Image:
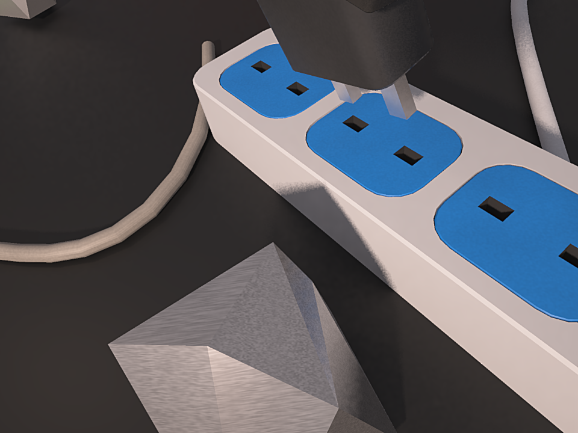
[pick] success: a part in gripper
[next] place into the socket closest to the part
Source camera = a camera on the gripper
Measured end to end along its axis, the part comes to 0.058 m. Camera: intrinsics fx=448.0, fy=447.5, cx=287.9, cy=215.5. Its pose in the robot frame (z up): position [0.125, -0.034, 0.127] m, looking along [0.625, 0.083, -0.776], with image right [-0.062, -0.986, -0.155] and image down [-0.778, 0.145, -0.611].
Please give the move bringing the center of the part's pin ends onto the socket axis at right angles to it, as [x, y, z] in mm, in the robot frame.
[0.5, -1.5, 0.0]
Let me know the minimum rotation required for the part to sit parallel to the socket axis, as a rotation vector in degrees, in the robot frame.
[17, -8, 0]
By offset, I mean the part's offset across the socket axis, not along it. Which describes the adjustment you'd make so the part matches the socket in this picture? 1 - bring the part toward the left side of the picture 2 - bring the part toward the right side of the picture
2
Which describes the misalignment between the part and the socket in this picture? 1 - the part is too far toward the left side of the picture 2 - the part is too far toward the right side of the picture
1
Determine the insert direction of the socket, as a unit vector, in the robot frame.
[0.00, 0.00, -1.00]
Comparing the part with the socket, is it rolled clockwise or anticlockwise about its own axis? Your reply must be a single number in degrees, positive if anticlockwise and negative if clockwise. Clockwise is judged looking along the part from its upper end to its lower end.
-1
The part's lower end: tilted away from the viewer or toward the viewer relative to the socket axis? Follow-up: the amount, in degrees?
4° toward
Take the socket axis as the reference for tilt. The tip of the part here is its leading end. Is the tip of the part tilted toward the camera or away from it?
toward
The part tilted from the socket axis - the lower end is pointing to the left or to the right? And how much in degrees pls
18° right
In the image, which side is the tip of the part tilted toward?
Right
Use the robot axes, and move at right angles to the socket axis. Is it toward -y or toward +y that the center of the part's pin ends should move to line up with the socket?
-y
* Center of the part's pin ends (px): (375, 105)
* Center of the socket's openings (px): (380, 138)
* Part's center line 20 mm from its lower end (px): (351, 44)
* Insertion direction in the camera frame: [0.16, 0.61, 0.78]
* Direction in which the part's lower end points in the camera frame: [0.44, 0.64, 0.63]
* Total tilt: 19°
